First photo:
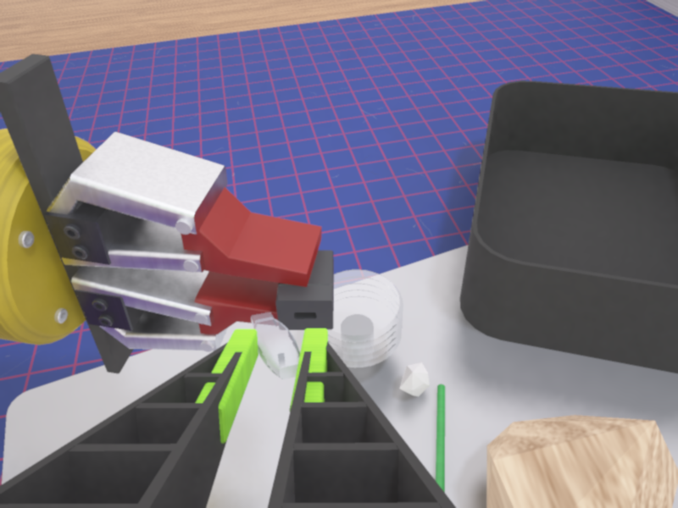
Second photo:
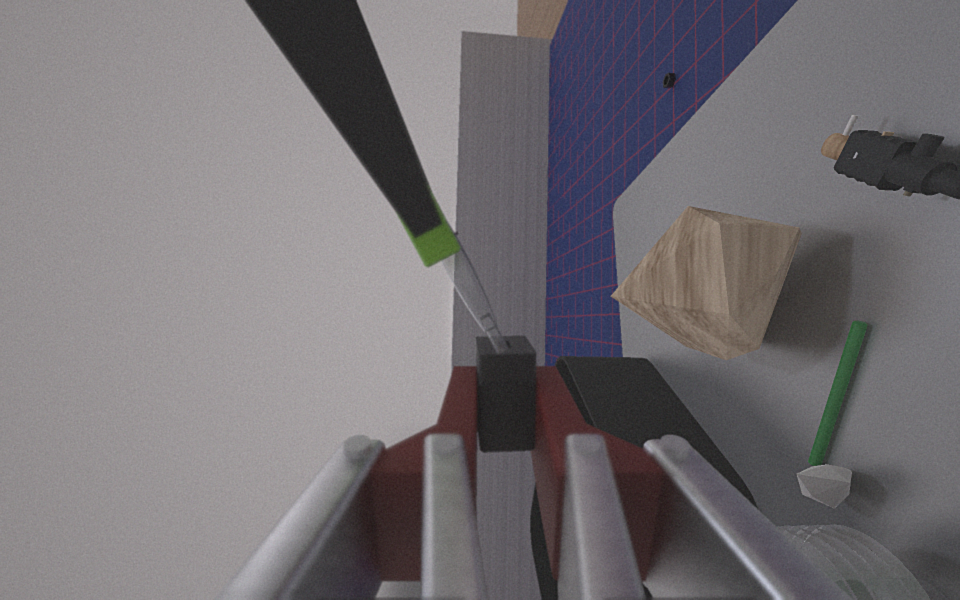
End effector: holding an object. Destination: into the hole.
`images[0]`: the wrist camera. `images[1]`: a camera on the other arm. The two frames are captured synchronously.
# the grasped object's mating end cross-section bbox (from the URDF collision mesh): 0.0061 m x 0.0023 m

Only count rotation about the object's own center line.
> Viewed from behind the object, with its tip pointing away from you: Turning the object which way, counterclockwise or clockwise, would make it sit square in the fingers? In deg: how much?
5° clockwise
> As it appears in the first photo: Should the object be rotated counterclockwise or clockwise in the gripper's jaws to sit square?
clockwise
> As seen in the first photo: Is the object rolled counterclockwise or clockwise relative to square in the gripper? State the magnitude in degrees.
5° counterclockwise
